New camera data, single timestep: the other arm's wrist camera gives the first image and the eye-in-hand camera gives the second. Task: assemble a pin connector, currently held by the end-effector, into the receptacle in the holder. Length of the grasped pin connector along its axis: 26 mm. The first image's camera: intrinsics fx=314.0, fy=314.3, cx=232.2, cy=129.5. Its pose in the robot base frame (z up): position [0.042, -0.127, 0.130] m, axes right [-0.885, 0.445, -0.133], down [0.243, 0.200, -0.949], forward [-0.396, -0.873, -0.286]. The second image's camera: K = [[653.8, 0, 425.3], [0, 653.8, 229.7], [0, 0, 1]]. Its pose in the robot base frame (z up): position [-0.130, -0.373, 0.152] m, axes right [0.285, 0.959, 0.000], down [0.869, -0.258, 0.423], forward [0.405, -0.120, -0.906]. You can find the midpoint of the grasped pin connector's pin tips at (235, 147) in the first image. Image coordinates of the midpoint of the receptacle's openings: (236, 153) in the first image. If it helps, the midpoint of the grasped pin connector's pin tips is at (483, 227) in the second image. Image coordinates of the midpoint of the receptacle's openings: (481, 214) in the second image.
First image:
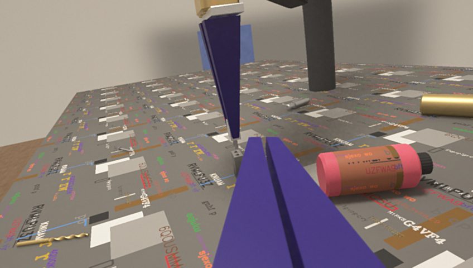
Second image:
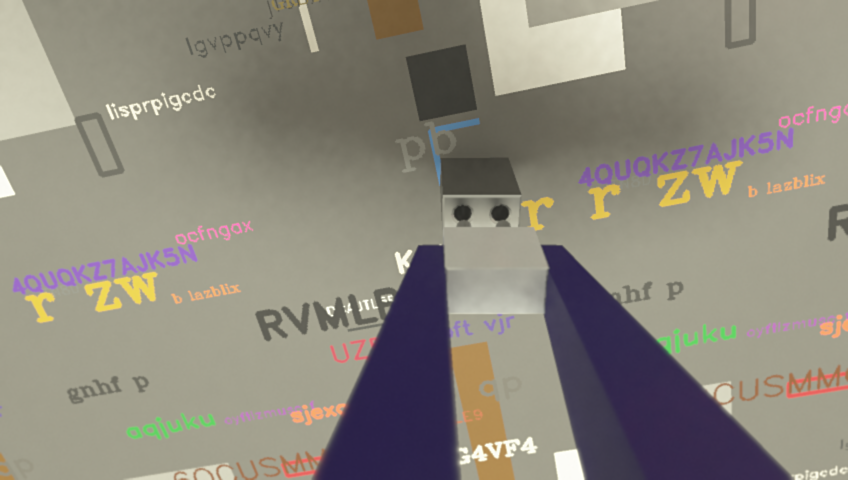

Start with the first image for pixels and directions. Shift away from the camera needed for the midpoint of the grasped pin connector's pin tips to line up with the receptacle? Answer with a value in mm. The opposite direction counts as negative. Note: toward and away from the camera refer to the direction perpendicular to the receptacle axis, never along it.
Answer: -0.1

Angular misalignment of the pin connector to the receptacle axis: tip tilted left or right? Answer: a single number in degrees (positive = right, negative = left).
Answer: 0

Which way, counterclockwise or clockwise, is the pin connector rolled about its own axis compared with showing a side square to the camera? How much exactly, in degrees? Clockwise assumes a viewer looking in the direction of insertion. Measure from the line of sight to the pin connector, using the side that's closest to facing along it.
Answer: Unclear from this view: probably between 1 deg counterclockwise and 40 deg counterclockwise. A closer look or another angle would help.
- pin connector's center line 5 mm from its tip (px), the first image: (235, 142)
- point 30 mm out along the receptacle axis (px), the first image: (232, 122)
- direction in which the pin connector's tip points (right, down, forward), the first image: [0.13, 0.95, 0.29]
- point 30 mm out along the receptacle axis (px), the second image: (495, 285)
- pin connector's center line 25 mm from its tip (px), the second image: (495, 289)
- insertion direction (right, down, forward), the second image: [0.00, -0.42, 0.91]
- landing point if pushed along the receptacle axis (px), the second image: (481, 215)
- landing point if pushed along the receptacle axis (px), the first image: (236, 153)
